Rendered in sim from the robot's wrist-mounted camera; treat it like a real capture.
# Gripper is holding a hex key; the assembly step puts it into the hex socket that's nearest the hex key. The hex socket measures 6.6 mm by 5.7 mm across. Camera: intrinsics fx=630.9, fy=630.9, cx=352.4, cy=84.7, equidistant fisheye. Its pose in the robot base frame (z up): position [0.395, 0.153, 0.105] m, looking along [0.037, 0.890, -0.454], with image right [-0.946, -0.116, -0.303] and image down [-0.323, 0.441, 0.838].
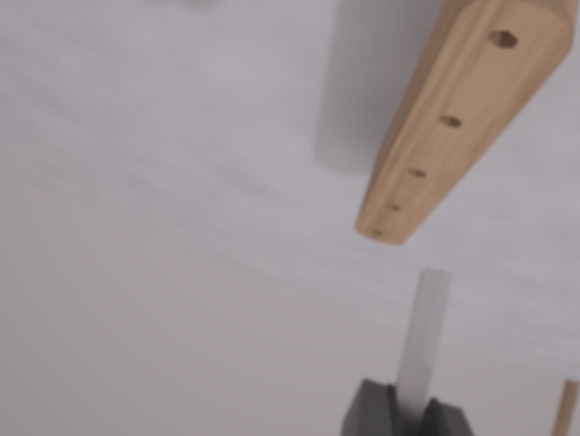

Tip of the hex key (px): (436, 272)
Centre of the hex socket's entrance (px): (503, 39)
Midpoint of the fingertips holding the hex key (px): (402, 412)
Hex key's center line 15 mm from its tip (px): (418, 356)
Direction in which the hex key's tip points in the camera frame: [0.23, -0.87, 0.44]
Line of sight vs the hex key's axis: 79°
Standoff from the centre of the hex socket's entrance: 44.3 mm
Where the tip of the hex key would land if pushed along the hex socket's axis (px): (491, 62)
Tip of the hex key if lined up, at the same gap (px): (447, 262)
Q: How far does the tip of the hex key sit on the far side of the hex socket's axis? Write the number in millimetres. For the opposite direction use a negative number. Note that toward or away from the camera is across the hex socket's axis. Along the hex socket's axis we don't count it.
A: +8.8
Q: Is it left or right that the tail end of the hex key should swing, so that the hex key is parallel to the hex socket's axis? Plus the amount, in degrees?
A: 4° left
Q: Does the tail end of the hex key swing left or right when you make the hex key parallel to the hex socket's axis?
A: Left
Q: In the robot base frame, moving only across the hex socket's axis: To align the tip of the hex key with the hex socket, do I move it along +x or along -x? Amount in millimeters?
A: 0.4 mm +x
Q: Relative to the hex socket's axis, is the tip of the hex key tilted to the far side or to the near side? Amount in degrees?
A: 2° to the near side
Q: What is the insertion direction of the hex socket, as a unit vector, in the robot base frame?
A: [0.00, 0.00, -1.00]
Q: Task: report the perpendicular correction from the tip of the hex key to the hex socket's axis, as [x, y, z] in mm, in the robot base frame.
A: [0.4, -8.9, 0.0]
